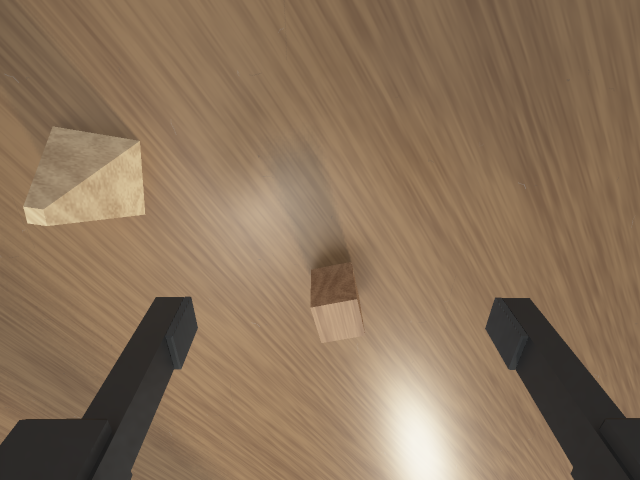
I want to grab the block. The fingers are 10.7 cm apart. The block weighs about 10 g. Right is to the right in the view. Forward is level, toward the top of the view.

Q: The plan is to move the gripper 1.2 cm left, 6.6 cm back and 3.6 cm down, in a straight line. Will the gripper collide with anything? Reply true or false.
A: false
